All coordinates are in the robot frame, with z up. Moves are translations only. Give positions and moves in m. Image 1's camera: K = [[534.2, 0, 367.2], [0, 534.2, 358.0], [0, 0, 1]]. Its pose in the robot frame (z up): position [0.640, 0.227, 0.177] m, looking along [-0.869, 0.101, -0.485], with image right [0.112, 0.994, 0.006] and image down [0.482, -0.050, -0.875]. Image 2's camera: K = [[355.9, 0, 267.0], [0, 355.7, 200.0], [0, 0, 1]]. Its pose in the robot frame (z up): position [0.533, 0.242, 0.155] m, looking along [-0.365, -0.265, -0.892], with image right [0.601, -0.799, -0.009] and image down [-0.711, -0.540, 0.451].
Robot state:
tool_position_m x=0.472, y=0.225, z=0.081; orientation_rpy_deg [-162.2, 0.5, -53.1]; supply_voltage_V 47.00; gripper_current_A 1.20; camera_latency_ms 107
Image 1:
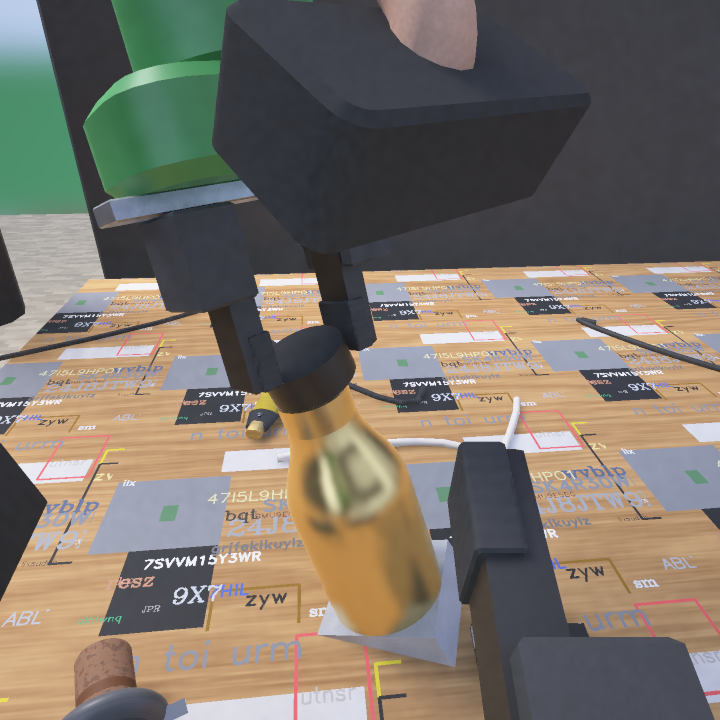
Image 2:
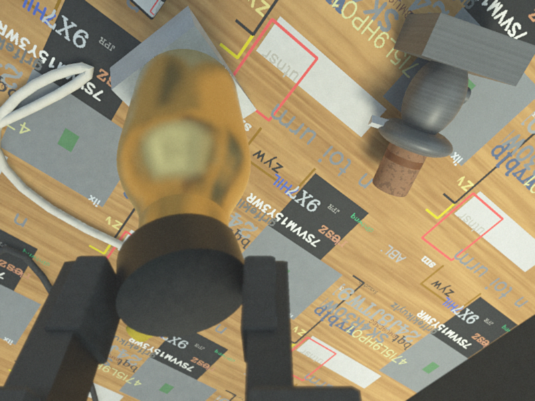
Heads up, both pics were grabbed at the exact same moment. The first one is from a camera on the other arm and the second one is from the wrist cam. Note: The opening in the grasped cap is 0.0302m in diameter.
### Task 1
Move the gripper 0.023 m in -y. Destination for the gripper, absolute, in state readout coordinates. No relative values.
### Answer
x=0.472, y=0.202, z=0.081

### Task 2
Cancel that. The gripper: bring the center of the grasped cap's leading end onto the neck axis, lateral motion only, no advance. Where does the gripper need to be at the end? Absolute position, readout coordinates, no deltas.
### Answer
x=0.468, y=0.222, z=0.080
